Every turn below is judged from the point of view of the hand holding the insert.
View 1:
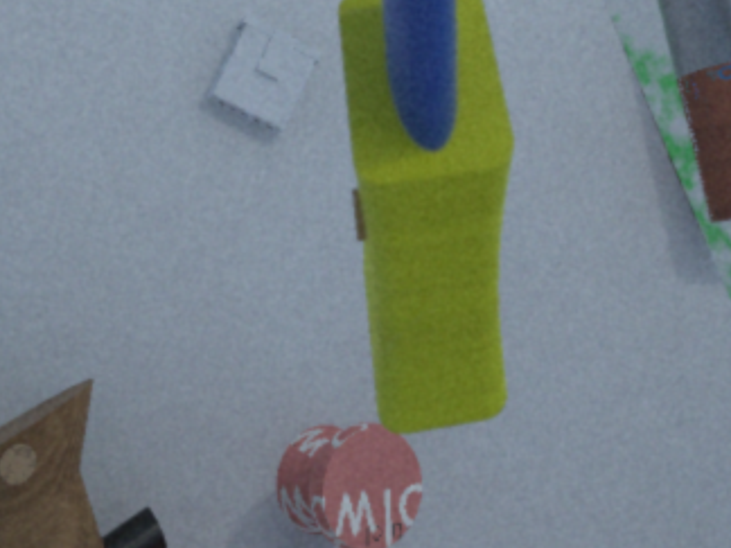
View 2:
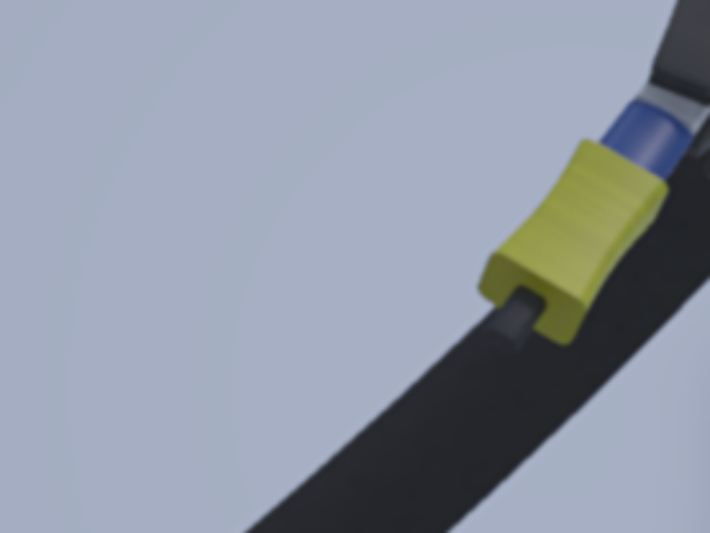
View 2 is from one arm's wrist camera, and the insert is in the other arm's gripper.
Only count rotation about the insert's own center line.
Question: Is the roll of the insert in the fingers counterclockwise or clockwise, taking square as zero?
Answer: Counterclockwise
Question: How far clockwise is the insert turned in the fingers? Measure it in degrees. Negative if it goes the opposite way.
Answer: -10
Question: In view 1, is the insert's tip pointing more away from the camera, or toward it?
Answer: Away
